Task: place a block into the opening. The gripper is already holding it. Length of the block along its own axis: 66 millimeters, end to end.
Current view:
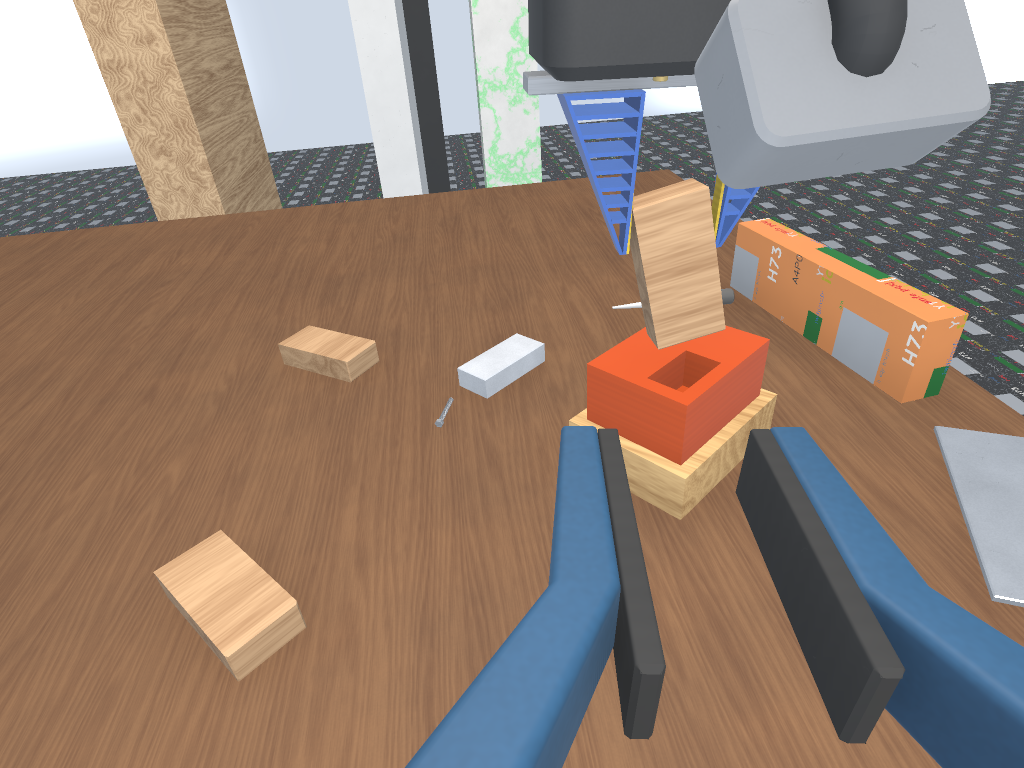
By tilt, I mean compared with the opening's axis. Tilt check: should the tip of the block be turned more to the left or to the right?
left
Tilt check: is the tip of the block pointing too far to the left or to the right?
right
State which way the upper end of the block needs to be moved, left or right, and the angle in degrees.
Right, 12.2 degrees
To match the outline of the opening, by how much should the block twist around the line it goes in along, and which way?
Anticlockwise, 38.0°.
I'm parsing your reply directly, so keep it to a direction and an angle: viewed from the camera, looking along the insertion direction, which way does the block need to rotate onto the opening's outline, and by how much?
counterclockwise 38.0°
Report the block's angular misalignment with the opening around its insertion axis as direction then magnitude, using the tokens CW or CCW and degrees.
CW 38.0
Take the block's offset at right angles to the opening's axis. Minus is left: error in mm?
-1 mm
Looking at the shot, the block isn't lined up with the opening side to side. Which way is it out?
Left
